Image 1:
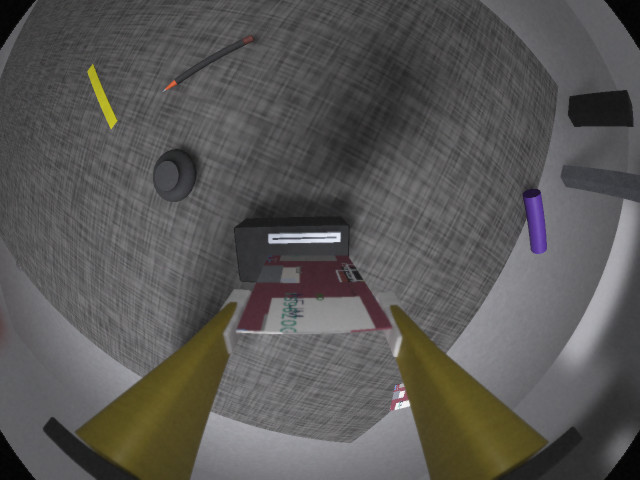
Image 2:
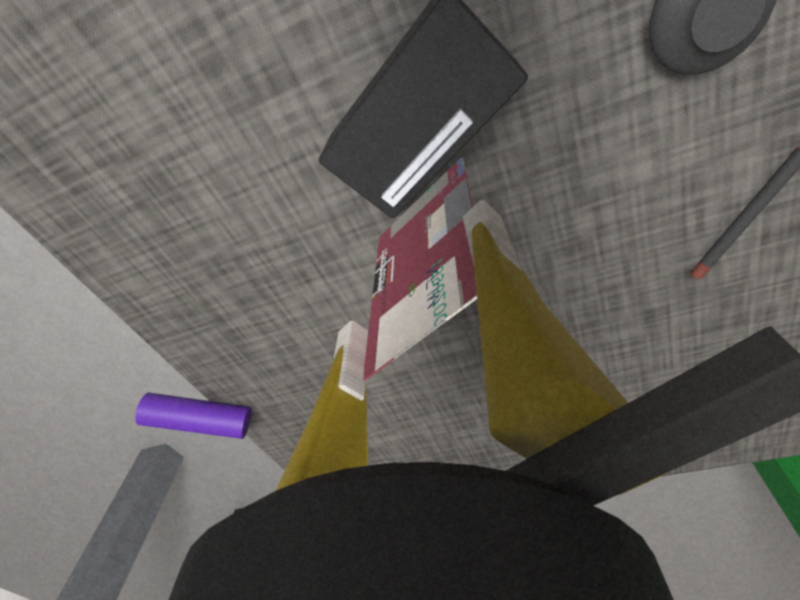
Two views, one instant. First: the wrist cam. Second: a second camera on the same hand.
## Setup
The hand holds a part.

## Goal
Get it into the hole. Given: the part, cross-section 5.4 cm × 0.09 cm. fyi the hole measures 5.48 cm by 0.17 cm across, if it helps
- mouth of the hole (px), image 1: [304, 238]
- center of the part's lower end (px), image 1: [308, 256]
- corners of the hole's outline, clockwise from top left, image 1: [273, 237], [336, 236], [336, 238], [273, 239]
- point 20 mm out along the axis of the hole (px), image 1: [304, 244]
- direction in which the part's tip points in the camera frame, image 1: [-0.08, -0.23, 0.97]
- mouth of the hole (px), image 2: [424, 162]
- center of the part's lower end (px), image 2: [418, 200]
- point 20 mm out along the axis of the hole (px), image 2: [424, 178]
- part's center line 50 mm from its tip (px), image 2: [419, 267]
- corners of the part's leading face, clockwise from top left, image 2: [380, 235], [459, 159], [460, 160], [382, 236]
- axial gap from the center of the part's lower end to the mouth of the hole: 41.6 mm
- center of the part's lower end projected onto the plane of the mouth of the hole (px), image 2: [419, 164]
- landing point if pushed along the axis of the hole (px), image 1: [307, 239]
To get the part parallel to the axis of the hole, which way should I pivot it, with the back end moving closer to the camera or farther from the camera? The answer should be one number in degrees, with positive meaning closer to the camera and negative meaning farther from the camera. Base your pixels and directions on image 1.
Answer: -2.0
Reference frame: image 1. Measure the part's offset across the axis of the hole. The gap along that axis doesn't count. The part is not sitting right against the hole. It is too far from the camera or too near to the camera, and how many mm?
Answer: Too far from the camera, by 1.5 mm.
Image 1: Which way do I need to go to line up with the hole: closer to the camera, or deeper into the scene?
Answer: Closer to the camera.
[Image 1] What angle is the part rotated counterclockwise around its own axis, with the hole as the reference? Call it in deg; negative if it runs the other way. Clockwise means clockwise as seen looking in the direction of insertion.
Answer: -1.5
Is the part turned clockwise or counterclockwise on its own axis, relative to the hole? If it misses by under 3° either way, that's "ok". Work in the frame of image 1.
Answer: ok
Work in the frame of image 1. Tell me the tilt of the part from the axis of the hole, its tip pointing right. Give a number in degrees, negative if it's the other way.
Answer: -0.8
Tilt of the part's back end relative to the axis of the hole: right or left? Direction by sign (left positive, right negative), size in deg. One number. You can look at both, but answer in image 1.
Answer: -0.8
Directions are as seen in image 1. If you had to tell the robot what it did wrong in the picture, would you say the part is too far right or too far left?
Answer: I'd say it's too far right.
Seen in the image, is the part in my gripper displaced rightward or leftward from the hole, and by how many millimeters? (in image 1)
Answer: Rightward, 2.5 mm
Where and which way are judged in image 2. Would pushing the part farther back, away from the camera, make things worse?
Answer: Yes
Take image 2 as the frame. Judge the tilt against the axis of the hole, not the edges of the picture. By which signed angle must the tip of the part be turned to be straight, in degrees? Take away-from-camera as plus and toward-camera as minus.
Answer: +1.9°
